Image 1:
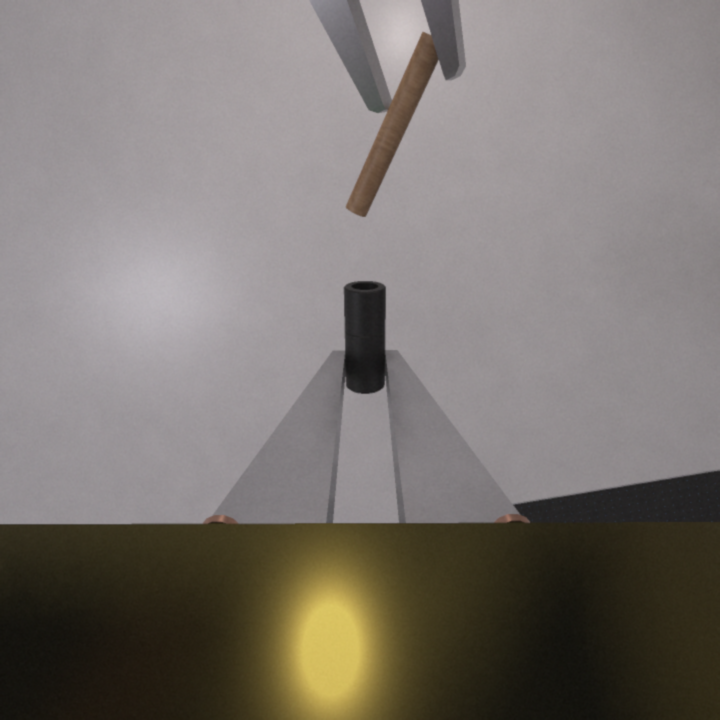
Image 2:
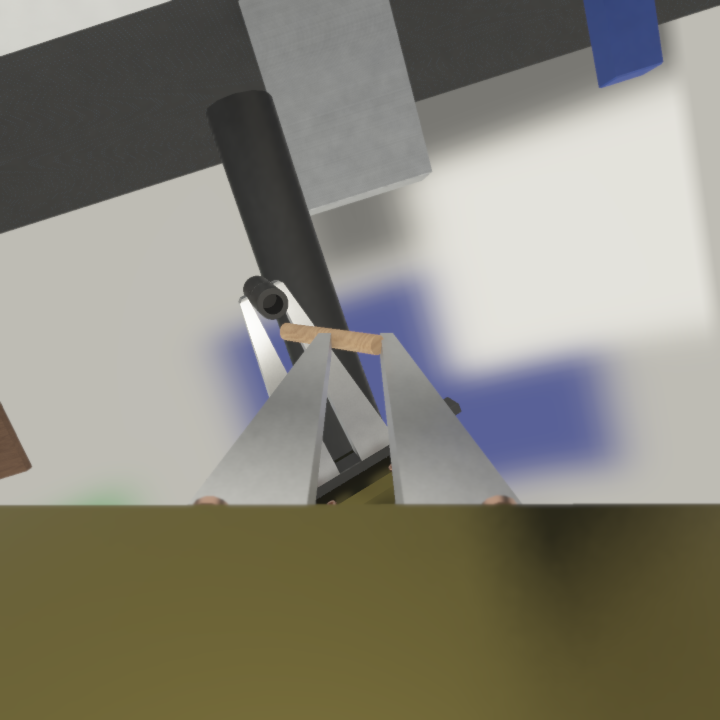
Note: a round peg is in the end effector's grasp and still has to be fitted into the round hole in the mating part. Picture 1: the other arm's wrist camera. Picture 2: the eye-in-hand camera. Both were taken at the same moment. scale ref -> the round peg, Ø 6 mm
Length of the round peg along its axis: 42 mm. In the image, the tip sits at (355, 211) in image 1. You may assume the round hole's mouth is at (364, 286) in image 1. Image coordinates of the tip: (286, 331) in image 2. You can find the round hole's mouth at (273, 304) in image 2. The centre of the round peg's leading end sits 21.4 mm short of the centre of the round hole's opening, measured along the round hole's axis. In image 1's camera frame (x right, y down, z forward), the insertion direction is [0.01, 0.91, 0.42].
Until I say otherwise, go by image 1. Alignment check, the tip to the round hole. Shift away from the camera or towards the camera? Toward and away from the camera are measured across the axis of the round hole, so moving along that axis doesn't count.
Away
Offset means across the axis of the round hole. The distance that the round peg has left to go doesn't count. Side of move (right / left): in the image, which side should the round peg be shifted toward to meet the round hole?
Right
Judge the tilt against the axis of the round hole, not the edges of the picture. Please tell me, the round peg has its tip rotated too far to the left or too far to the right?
Too far to the left.
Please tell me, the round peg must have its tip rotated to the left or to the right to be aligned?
To the right.
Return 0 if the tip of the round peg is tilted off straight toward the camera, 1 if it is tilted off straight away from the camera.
1
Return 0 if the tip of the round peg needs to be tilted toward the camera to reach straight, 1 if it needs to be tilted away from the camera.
0
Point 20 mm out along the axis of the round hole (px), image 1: (364, 214)
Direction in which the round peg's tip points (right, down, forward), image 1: [-0.42, 0.78, 0.46]
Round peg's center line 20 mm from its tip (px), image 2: (326, 337)
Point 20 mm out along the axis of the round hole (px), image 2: (285, 315)
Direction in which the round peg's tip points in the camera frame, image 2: [-0.73, -0.14, 0.67]
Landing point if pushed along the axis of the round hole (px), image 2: (273, 317)
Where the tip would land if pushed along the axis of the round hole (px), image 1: (356, 290)
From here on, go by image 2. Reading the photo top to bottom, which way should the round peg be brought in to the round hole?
Toward the top
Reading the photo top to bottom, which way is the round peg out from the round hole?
Toward the bottom
